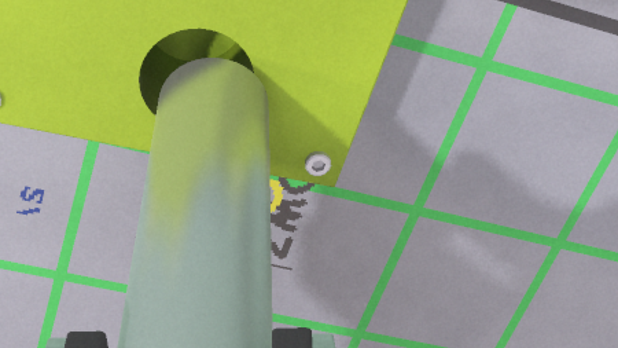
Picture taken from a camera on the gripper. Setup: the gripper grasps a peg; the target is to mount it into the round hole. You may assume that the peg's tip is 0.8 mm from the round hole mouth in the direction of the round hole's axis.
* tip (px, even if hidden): (214, 101)
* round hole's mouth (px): (196, 81)
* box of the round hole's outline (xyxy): [139, 28, 254, 130]
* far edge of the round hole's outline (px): (199, 131)
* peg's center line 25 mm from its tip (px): (208, 180)
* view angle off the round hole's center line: 28 deg
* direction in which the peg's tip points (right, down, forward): [0.01, -0.61, 0.79]
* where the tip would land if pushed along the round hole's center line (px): (213, 99)
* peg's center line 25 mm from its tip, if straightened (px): (218, 176)
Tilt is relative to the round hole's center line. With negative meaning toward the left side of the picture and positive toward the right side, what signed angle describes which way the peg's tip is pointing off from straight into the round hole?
+4°
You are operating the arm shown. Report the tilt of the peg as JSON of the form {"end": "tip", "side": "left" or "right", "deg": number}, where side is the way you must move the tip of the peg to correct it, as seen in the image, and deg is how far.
{"end": "tip", "side": "left", "deg": 4}
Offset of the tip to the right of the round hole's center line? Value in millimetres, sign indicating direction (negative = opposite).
3.0
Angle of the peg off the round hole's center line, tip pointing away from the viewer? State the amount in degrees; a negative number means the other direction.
-2
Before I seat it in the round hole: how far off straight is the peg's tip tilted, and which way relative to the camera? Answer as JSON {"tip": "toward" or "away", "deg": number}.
{"tip": "toward", "deg": 2}
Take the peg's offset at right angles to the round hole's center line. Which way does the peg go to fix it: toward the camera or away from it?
Toward the camera, 3.8 mm.
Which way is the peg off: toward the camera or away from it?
Away from the camera, 3.8 mm.
